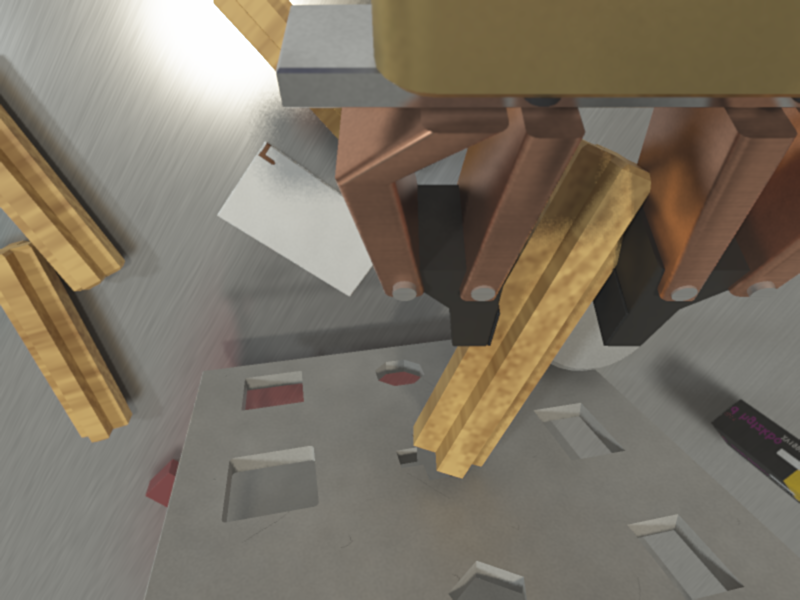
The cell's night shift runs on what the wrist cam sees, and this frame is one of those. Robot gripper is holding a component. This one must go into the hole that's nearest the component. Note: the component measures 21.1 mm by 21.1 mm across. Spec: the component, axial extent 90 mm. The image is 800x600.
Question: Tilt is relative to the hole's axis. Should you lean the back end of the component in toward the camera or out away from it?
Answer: away

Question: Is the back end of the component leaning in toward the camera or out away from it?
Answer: toward

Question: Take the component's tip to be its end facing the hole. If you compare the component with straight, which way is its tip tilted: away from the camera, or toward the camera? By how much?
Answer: Away from the camera, 3 degrees

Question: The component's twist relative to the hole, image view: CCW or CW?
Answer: CW

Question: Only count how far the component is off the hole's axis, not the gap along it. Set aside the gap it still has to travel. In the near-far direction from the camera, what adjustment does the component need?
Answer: Move it farther from the camera.

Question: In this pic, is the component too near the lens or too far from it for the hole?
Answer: Too near

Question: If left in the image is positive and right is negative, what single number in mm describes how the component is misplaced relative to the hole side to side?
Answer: -3.7 mm

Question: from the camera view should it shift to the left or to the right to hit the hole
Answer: to the left

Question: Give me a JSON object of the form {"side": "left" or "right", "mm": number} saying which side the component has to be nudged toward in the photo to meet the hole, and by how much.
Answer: {"side": "left", "mm": 3.7}

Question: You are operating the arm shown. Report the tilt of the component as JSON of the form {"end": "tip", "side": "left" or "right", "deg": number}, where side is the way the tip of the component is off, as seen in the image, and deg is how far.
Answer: {"end": "tip", "side": "left", "deg": 24}

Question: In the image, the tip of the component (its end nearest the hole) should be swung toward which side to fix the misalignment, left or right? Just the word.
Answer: right
